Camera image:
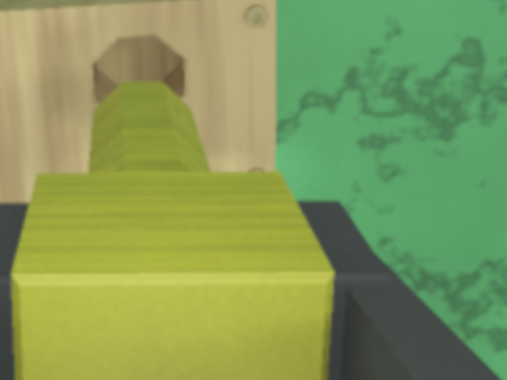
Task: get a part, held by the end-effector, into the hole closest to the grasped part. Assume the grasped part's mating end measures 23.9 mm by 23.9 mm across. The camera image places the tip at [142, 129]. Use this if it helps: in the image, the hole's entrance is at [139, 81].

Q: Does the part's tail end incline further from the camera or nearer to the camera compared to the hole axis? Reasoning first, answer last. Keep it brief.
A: Tip at [142, 129]
50 mm back along its center line: [150, 210]
If it were straight, that would be at [150, 243]
The difference has a component of 32.2 px nearer to the camera
At about 4.57 px/mm, that's 32.2 / 4.57 = 7.0 mm
Its tail end leans asin(7.0 / 50) = 8° that way, so its tip points further from the camera
So: nearer
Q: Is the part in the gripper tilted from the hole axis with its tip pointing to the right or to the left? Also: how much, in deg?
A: 1° left
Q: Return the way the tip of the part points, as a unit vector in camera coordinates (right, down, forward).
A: [-0.01, -0.24, 0.97]
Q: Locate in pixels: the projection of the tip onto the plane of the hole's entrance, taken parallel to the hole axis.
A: [139, 80]
